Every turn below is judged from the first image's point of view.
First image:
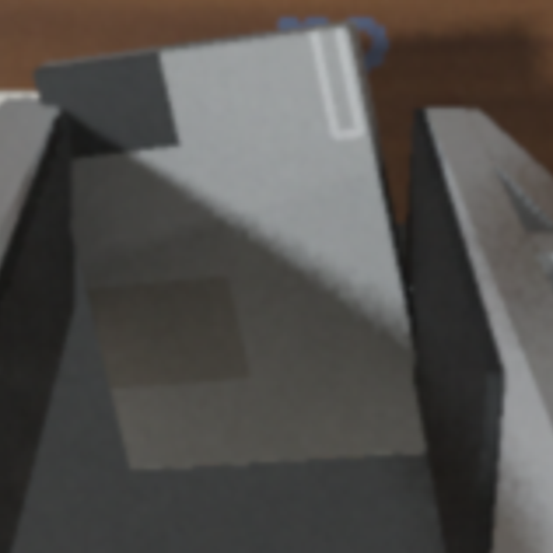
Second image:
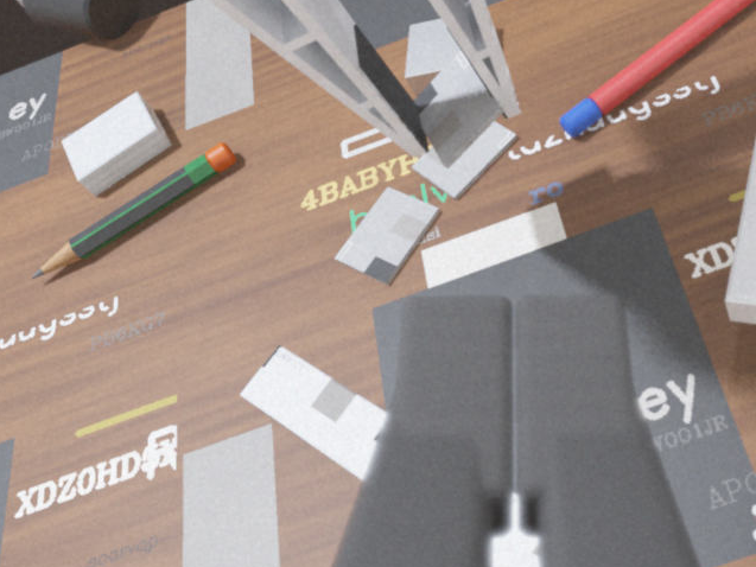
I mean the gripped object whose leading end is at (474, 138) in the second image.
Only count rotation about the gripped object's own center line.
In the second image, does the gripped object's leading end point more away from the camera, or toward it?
toward
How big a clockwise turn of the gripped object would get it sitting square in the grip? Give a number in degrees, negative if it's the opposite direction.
-18
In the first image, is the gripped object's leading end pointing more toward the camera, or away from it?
away
